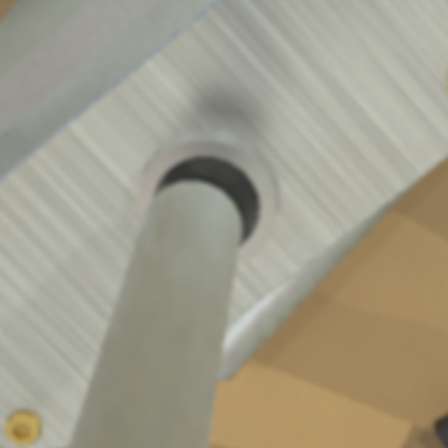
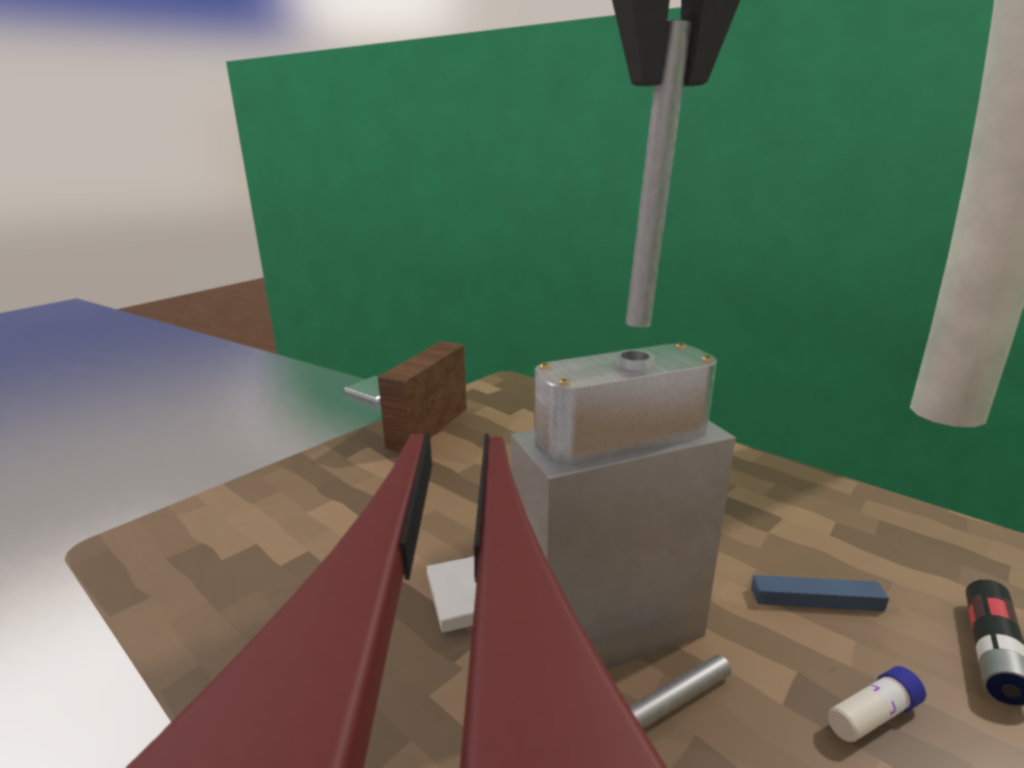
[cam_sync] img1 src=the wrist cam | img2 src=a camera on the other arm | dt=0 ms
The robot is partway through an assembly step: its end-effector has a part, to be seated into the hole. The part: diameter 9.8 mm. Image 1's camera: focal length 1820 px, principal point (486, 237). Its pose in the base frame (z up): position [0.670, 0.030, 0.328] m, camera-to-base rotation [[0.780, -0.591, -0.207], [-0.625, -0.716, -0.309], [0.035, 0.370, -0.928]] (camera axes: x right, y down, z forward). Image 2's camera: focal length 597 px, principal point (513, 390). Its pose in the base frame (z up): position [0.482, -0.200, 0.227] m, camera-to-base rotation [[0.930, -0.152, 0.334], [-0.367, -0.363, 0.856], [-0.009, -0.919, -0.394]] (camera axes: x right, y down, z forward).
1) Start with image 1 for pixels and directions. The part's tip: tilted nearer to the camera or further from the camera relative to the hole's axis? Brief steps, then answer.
If it were straight, the part would be seen about 23° from end-on
It's seen about 18° from end-on
Its tail end leans 23 - 18 = 5° nearer to the camera, so its tip points further from the camera
Answer: further
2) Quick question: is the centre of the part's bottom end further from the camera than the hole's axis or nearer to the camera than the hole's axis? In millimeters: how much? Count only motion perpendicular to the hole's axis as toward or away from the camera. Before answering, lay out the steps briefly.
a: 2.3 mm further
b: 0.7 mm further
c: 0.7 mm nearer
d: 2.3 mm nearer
Image 1: tip at (191, 228), hole at (206, 206)
Image 2: tip at (638, 324), hole at (635, 355)
Let g be the gap along the axis, d the offset away from image 1's camera, and s the offset to the right in image 1
s ≈ -0.8 mm
In image 1 it looks 2.5 mm out along the axis: 0.37 g + 0.93 d = 2.5
In image 2 it looks 12.5 mm out along the axis: 0.94 g - 0.3 d - 0.14 s = 12.5
Solving: g = 12.5 mm, d = -2.3 mm
Answer: d
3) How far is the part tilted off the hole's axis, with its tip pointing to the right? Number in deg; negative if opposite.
-1
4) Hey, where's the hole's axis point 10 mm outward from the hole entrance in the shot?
(196, 241)
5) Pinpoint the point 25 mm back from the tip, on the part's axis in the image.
(170, 317)
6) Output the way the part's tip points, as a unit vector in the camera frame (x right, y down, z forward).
[-0.08, -0.31, 0.95]
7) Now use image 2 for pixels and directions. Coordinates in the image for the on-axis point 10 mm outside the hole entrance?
(636, 331)
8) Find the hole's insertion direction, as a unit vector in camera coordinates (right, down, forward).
[0.01, 0.92, 0.39]
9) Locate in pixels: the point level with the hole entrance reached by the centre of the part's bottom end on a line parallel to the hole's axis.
(635, 353)
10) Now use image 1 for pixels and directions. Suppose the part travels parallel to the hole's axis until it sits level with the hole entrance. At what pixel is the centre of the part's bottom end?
(205, 186)
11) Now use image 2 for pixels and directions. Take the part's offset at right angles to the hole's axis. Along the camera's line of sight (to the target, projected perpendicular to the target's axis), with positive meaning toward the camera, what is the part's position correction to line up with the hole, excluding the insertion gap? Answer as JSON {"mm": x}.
{"mm": 2.3}
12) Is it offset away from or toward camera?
Away
